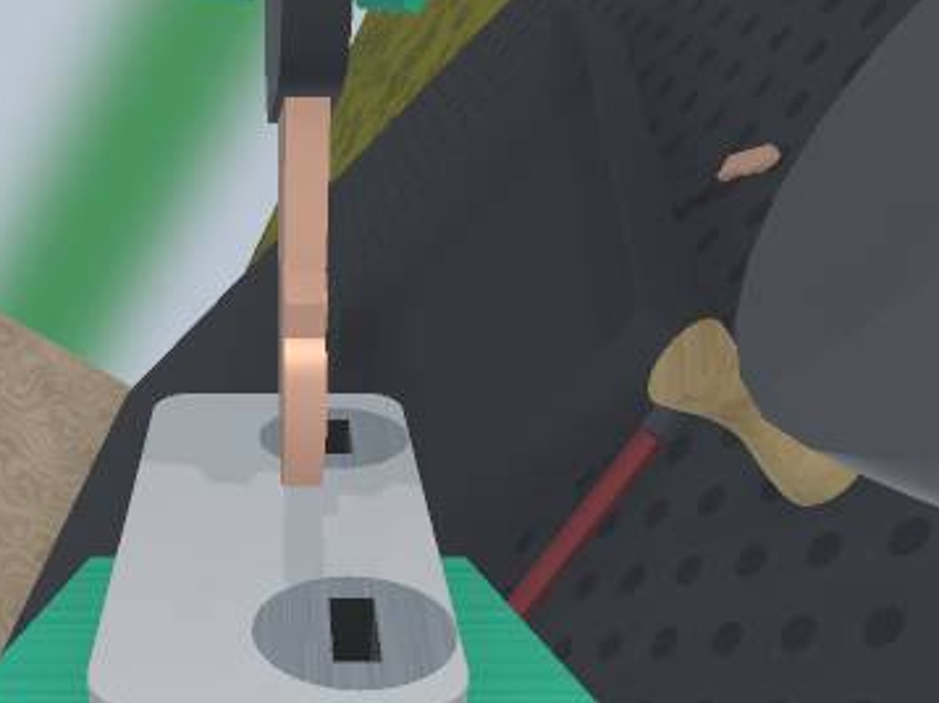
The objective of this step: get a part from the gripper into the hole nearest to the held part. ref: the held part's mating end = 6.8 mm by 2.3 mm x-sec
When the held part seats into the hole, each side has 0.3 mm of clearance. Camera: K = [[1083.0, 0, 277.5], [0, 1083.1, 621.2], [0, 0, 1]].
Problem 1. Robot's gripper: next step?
Tilt the part's rear end 18° to the near side, pivoting on its tip. Roll it 3° clockwise, as seen from its rear end. Shift the part 3.5 mm right and 2.5 mm to the near side. Then slide it straight in.
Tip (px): (301, 484)
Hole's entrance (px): (354, 629)
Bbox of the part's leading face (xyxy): [281, 481, 322, 486]
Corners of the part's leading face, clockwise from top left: (281, 482), (319, 481), (322, 486), (282, 486)
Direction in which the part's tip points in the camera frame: [0.00, 0.96, 0.26]
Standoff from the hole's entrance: 8.7 mm
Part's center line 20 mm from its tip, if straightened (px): (306, 120)
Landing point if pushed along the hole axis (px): (299, 606)
